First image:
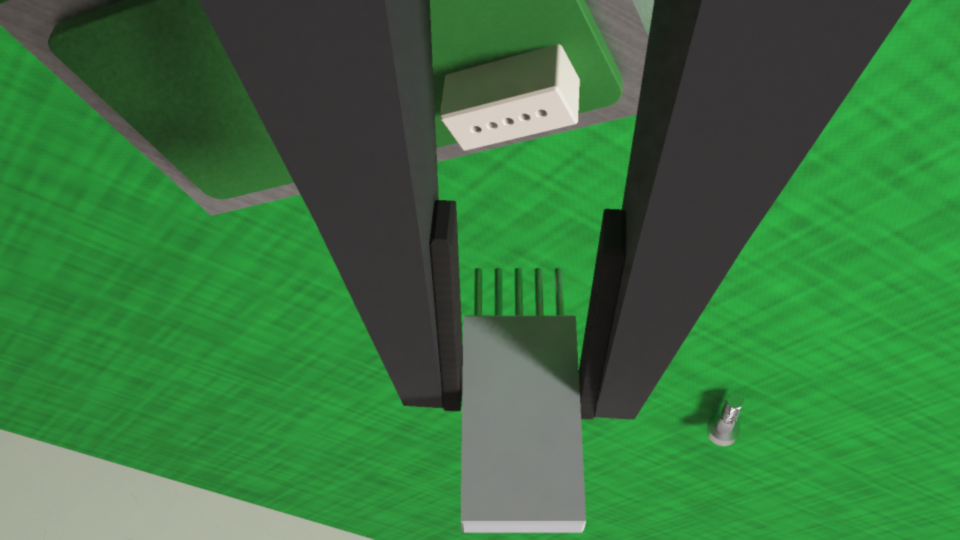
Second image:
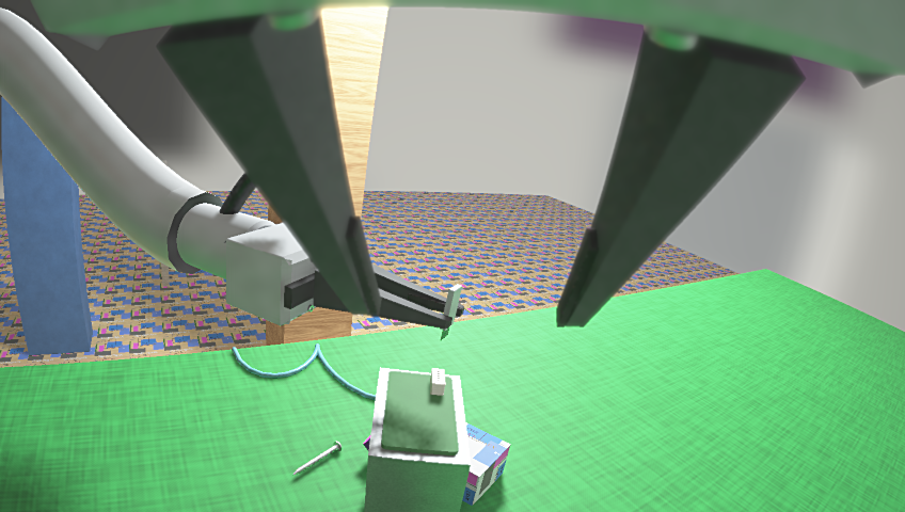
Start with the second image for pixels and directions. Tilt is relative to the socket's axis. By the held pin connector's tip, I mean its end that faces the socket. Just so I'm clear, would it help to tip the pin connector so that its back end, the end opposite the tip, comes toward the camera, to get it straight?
Yes
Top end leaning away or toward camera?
away
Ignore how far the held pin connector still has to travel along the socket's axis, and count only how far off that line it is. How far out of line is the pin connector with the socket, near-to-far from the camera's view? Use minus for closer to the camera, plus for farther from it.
+3 mm
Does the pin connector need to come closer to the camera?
Yes.
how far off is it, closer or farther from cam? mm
farther, 3 mm
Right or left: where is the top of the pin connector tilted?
right
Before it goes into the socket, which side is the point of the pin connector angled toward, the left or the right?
It's angled toward the left.
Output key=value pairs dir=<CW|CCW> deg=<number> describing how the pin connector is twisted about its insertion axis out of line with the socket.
dir=CW deg=25
